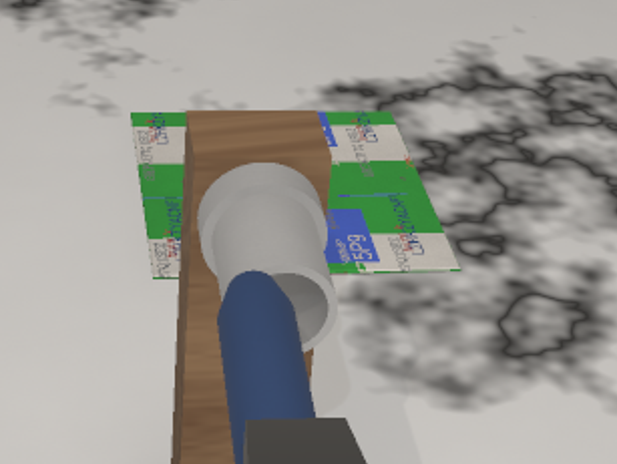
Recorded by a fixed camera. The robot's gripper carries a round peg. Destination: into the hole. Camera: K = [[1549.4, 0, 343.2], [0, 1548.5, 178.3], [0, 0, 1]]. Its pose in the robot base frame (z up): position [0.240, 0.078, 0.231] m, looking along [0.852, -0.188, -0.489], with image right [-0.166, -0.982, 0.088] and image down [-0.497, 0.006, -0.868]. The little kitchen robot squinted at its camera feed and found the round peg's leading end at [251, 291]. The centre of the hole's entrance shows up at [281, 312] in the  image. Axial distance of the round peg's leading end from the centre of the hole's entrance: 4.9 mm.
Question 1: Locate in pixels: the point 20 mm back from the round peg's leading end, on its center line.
[263, 364]

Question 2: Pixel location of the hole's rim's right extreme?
[327, 302]

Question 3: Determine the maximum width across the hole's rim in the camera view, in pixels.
94

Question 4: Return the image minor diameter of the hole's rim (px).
76

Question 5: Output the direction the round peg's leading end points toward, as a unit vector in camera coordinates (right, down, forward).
[-0.14, -0.52, 0.84]

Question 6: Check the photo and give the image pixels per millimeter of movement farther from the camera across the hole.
4.7

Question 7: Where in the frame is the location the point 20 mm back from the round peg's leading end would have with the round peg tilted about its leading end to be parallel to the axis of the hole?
[266, 362]

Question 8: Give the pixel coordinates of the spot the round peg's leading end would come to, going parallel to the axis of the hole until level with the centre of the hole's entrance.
[248, 275]

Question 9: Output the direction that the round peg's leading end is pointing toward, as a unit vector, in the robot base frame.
[1.00, -0.02, 0.02]

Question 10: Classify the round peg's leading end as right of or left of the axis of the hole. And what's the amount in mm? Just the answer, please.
4 mm left

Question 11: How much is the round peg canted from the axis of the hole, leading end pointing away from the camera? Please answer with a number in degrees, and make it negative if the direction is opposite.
-1

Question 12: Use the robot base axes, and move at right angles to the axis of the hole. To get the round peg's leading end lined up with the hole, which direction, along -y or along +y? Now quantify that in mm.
6 mm -y

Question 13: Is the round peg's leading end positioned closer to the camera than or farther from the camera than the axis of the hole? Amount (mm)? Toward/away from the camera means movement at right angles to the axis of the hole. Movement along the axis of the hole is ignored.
9 mm closer

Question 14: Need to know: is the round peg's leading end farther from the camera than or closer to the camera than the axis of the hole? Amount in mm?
9 mm closer

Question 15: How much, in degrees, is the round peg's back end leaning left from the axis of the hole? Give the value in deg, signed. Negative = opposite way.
1

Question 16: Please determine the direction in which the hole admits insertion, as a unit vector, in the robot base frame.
[1.00, 0.00, 0.00]
